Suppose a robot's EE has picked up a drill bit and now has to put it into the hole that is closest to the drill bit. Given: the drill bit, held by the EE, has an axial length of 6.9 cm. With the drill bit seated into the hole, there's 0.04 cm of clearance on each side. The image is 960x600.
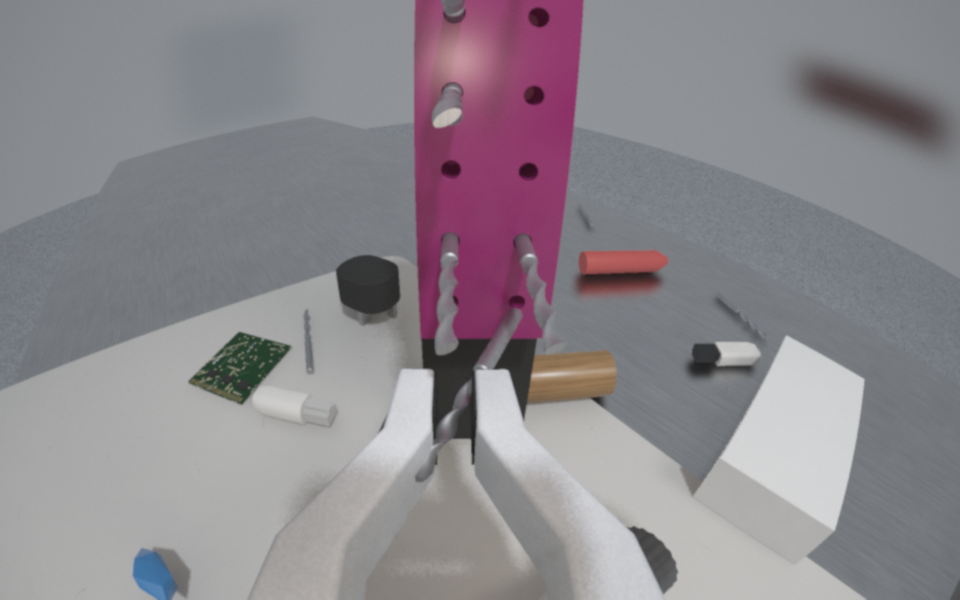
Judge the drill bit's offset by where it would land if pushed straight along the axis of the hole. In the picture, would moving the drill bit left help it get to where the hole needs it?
No
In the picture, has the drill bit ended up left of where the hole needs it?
Yes
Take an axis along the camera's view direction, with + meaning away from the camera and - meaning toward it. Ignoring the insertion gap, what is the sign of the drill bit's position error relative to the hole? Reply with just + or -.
+
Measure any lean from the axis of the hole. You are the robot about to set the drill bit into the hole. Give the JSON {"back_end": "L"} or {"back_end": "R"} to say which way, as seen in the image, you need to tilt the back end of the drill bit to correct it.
{"back_end": "R"}
